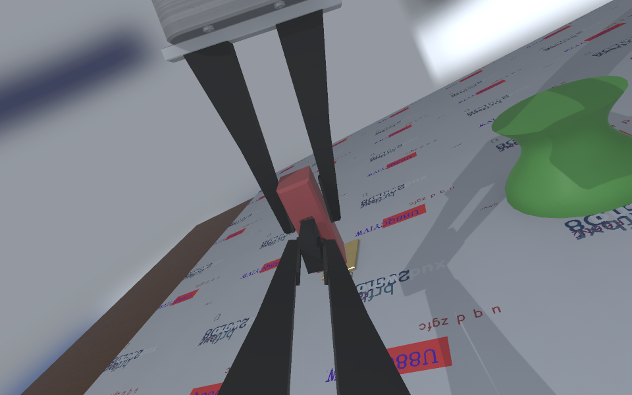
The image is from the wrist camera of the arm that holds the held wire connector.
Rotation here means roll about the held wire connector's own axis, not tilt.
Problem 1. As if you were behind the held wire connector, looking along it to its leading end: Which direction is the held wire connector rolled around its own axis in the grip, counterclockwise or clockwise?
counterclockwise
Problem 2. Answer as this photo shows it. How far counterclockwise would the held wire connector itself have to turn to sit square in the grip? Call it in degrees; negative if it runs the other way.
-16
